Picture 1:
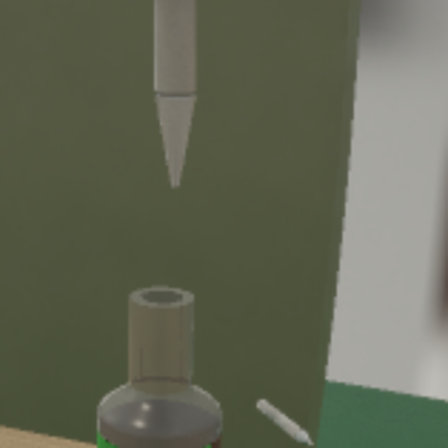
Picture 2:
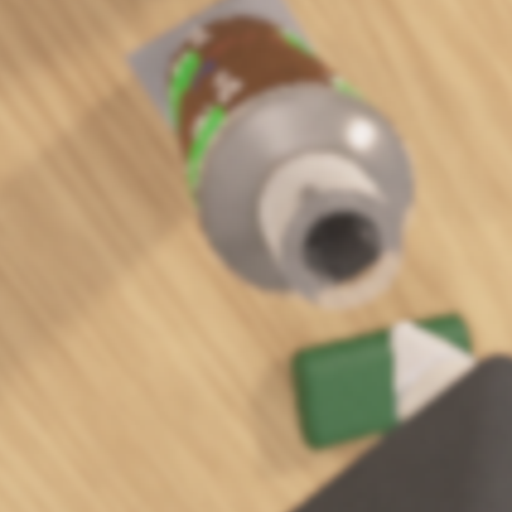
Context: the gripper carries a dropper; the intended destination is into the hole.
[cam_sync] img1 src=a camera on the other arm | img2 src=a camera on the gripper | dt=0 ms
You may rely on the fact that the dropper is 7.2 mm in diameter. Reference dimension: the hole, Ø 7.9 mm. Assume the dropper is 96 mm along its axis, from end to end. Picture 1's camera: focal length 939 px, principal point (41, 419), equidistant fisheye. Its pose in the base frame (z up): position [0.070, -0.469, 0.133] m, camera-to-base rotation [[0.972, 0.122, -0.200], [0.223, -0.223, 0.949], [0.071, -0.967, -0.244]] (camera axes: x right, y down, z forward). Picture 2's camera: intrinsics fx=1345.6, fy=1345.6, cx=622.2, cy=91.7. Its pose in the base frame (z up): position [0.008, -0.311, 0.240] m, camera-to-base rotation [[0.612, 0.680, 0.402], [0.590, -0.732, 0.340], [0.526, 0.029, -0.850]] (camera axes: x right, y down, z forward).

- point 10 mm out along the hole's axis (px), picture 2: (360, 277)
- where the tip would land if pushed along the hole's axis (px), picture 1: (173, 297)
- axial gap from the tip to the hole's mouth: 21.4 mm
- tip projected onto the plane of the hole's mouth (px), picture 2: (359, 263)
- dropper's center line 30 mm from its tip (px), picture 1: (174, 20)
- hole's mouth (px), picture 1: (161, 296)
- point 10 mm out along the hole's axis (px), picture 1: (162, 245)

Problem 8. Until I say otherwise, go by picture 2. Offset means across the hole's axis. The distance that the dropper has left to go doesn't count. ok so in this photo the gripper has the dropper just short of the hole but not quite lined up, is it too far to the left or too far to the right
too far to the right
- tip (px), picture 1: (175, 185)
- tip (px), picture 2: (402, 330)

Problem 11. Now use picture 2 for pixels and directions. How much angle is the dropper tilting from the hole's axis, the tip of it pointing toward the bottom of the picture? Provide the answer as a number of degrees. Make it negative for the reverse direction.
0
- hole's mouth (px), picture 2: (342, 248)
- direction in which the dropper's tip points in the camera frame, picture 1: [0.03, 0.90, 0.43]

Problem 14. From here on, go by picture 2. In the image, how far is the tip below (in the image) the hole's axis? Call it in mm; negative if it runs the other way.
1.6
